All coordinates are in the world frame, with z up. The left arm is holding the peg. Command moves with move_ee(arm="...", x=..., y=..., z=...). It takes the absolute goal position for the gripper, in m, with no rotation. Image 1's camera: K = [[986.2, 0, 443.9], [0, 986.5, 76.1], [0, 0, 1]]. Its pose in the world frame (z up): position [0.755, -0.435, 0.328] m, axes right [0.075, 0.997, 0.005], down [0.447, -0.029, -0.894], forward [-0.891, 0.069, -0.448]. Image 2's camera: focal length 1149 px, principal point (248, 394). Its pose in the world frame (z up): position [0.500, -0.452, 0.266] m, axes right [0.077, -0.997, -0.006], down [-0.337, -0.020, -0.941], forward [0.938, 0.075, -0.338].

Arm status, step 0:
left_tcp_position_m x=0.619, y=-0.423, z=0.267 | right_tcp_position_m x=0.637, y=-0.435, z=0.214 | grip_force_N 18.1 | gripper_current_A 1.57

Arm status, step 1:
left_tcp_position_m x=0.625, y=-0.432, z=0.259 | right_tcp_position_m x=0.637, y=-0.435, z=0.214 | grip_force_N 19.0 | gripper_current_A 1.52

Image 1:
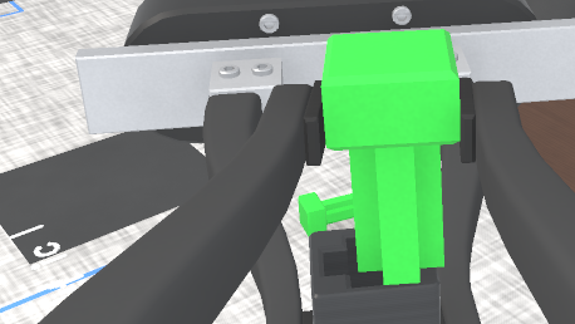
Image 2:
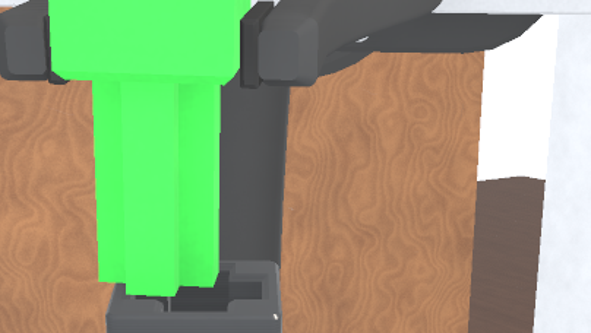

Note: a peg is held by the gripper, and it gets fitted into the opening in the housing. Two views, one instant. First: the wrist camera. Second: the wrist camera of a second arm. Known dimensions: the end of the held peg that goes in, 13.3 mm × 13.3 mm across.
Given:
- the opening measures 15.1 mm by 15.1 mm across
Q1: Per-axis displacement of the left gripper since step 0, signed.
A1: x=0.006, y=-0.009, z=-0.008

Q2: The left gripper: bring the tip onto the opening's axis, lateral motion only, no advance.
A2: move_ee(arm="left", x=0.623, y=-0.437, z=0.259)
